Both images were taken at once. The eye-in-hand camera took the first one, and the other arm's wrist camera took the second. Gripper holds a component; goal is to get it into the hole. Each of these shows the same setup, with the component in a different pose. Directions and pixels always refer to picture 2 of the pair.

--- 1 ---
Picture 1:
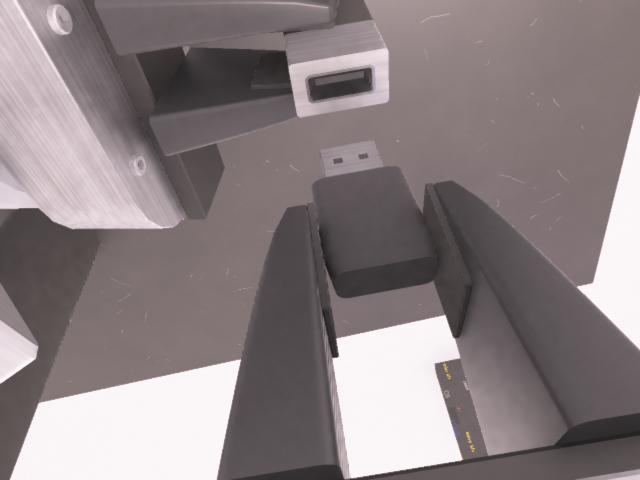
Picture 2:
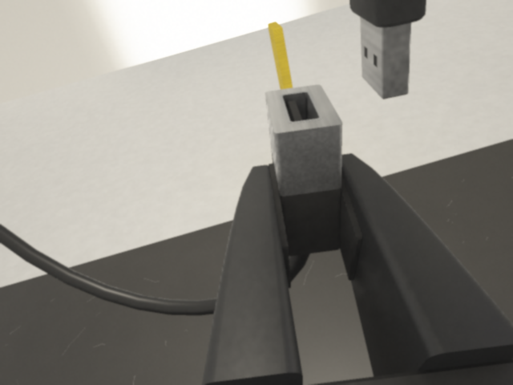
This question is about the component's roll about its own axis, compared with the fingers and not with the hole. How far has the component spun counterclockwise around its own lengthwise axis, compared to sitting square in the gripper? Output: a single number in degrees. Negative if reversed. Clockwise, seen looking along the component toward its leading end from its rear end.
0
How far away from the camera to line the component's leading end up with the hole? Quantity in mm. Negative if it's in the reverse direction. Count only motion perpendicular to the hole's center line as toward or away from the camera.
-3.5
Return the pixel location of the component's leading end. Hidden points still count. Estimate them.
(383, 85)
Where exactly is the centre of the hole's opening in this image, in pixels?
(299, 106)

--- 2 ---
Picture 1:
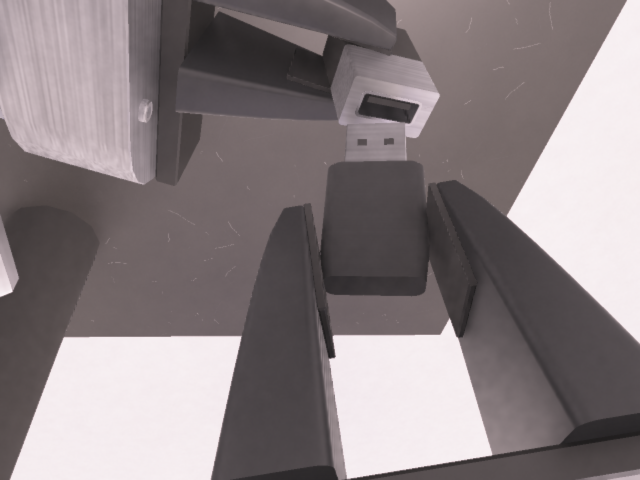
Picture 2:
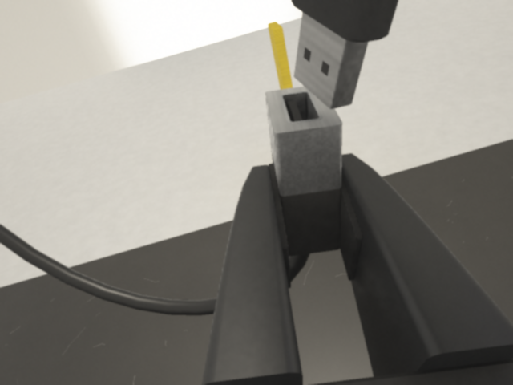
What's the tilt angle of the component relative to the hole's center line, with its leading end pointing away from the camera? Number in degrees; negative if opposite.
7
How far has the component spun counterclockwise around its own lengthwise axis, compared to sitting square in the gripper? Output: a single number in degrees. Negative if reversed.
1
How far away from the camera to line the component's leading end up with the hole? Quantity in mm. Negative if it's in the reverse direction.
1.5
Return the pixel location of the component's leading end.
(321, 90)
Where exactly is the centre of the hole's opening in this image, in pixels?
(299, 106)

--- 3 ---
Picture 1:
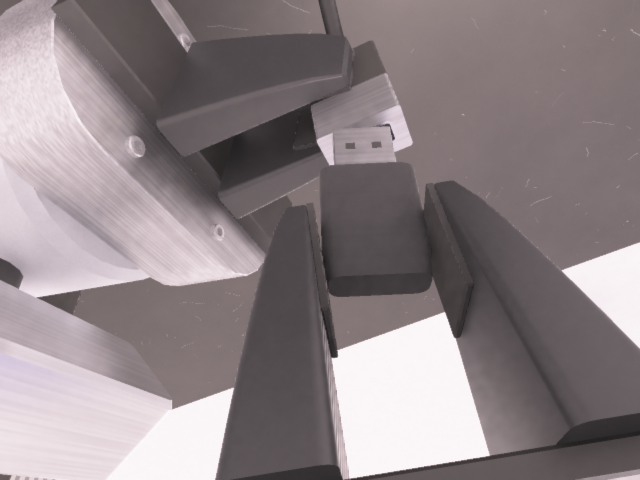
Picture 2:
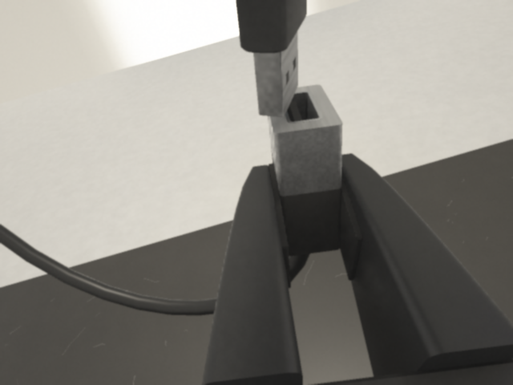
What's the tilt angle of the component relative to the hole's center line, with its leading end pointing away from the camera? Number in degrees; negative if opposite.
6
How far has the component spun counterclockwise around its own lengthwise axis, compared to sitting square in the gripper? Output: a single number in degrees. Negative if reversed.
-4
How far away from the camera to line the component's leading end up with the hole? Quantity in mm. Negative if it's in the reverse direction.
0.6
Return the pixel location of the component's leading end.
(279, 100)
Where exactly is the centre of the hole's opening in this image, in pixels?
(299, 106)

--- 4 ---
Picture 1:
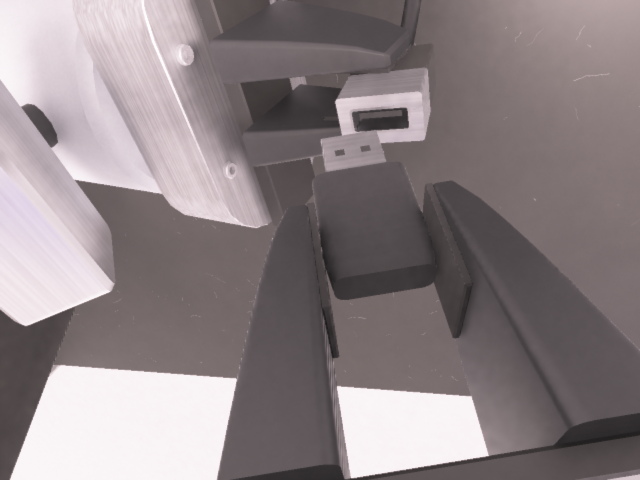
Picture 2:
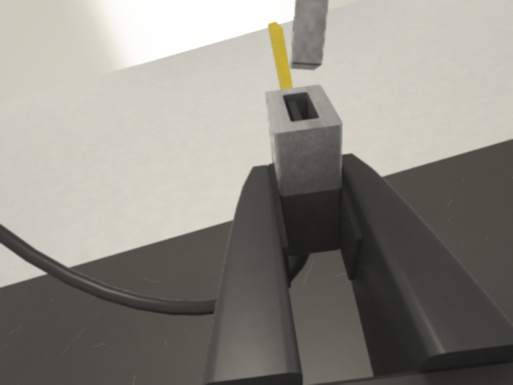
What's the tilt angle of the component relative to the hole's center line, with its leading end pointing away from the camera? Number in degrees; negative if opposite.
-22
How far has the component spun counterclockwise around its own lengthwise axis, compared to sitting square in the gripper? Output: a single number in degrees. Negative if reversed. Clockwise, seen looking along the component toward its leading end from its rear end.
0
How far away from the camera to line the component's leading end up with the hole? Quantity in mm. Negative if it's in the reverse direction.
5.3
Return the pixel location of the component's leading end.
(304, 67)
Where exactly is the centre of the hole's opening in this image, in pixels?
(299, 106)

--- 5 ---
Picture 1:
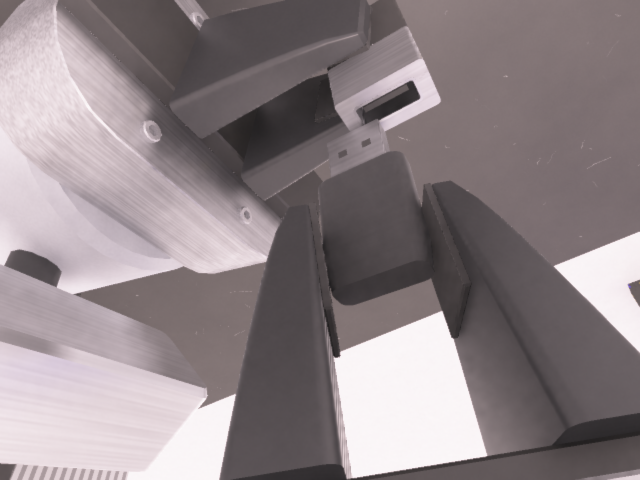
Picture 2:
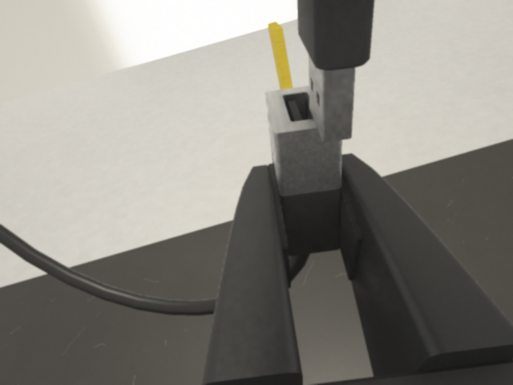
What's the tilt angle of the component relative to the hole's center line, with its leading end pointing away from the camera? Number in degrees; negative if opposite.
2
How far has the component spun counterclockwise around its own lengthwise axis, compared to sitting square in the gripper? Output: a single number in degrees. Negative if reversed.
23
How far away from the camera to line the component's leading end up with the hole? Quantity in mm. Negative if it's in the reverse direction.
8.4
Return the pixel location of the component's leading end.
(329, 123)
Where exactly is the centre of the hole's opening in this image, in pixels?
(299, 106)
